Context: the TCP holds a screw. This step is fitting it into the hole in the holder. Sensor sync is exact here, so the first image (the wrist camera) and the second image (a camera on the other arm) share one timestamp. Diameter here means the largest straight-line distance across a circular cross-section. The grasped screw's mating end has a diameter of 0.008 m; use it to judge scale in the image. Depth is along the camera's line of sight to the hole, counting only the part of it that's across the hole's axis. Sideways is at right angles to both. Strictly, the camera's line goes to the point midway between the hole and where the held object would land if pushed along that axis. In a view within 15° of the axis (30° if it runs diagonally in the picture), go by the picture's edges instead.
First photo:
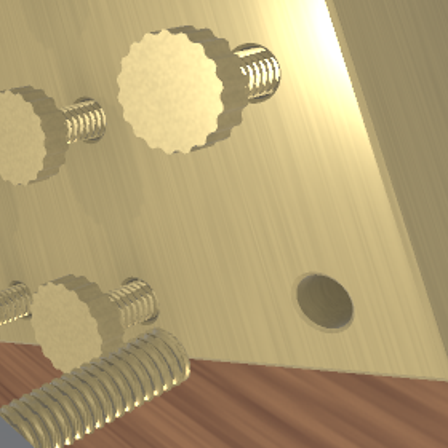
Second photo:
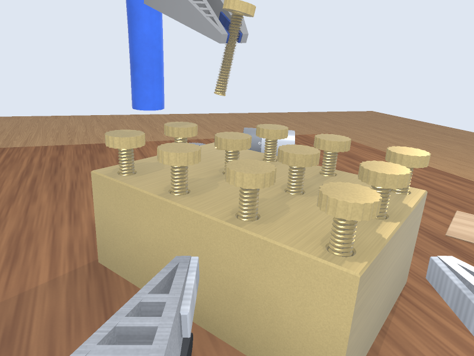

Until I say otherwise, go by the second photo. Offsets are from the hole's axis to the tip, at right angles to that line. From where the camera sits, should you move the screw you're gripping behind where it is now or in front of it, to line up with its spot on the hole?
Behind
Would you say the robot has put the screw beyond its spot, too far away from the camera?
No
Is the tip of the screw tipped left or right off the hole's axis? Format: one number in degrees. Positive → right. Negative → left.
-11
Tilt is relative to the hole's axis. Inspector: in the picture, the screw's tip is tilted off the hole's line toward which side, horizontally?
Left
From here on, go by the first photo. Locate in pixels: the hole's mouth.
(321, 302)
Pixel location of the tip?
(169, 353)
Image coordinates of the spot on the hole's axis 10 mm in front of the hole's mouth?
(283, 320)
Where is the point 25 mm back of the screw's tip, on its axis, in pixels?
(20, 433)
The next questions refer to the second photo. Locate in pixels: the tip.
(219, 94)
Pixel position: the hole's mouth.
(221, 148)
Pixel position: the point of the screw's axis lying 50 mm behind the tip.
(238, 11)
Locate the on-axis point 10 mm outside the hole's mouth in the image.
(222, 133)
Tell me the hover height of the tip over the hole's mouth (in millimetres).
35.6 mm
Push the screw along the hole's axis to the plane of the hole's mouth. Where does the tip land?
(217, 148)
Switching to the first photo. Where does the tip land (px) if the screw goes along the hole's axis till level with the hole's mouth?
(321, 283)
